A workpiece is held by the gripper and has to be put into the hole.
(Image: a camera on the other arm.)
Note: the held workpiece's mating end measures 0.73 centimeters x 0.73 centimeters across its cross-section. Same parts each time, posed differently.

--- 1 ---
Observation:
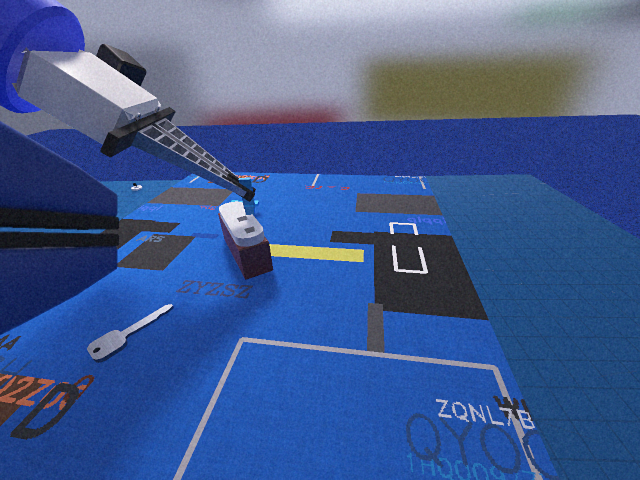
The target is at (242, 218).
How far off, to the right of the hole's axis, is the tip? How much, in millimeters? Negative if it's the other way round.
7
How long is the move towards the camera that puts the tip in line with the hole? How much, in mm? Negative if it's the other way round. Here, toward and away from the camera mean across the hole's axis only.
3
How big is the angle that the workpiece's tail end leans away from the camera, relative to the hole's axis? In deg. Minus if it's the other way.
-3

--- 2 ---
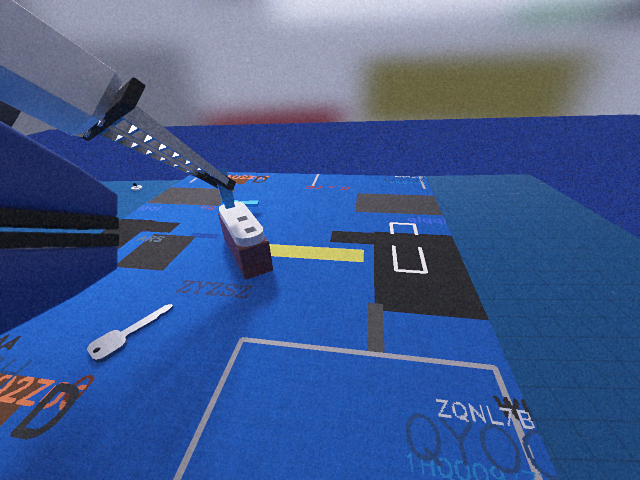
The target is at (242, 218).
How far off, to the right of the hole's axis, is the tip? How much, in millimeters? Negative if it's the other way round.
-8
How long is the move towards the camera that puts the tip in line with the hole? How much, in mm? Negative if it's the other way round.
-2
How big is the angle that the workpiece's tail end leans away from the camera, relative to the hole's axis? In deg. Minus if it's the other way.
16

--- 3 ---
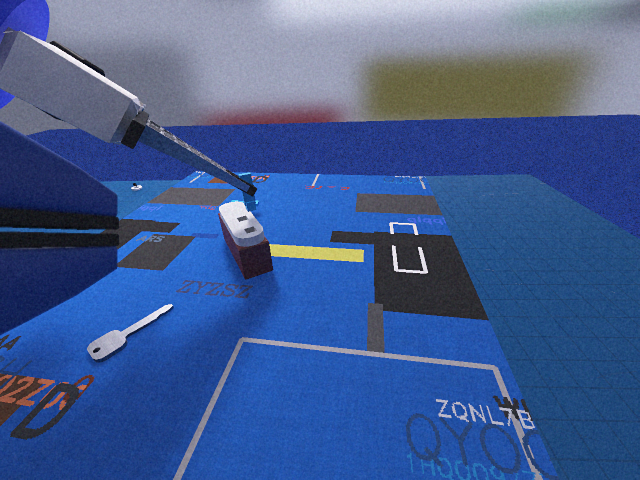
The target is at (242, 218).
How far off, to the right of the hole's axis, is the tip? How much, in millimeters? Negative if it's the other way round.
8
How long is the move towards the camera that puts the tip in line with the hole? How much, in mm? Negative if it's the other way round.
2
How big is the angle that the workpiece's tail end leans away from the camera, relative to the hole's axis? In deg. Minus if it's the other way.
0

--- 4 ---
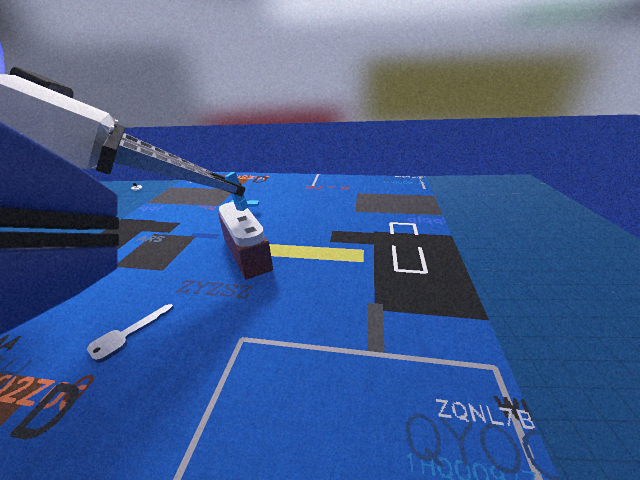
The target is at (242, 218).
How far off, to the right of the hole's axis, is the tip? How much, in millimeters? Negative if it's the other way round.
2
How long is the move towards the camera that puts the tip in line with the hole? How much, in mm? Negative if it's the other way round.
3

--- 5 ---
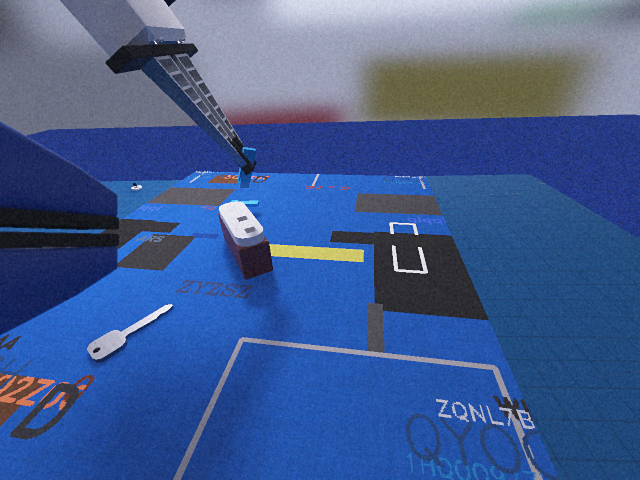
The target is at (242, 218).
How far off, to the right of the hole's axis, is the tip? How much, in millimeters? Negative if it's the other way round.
5
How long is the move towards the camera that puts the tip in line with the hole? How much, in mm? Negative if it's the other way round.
1
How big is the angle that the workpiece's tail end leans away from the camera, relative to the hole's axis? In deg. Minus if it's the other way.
-8

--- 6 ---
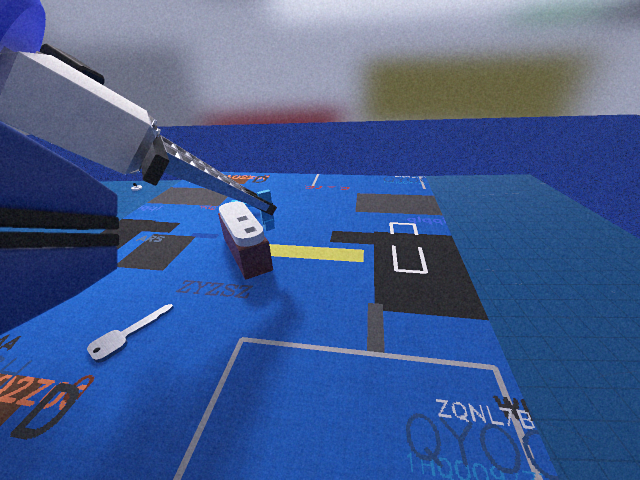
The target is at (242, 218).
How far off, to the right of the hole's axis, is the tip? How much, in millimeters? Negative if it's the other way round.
19
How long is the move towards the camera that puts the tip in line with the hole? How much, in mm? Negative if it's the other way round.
-24
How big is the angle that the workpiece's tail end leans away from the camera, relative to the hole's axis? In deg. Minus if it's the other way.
0

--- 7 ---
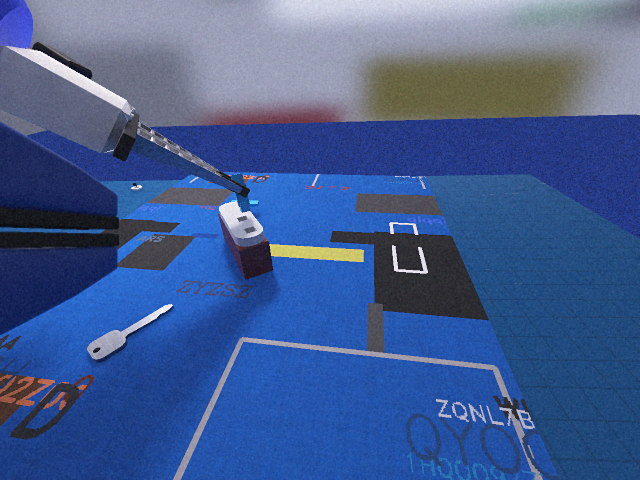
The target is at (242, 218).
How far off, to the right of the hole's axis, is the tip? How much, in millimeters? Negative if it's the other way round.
4
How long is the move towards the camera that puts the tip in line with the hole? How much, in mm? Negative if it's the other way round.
1
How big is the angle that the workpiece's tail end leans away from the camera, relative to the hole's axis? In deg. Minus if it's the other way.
17

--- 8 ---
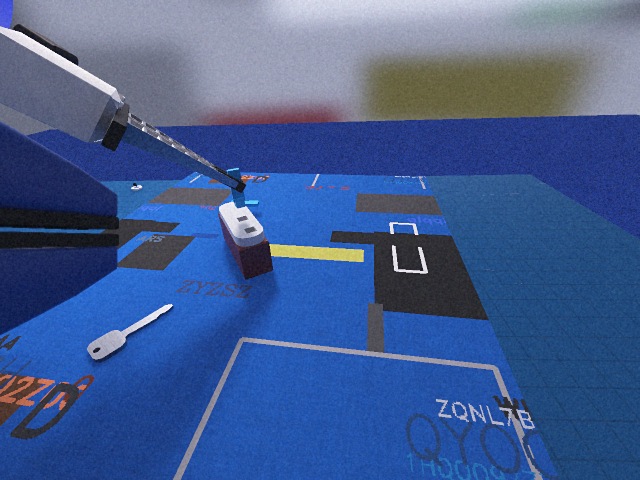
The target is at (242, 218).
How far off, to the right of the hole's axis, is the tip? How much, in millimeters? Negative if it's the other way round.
0
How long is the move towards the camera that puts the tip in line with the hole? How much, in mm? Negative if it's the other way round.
0
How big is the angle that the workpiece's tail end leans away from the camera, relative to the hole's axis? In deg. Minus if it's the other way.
0
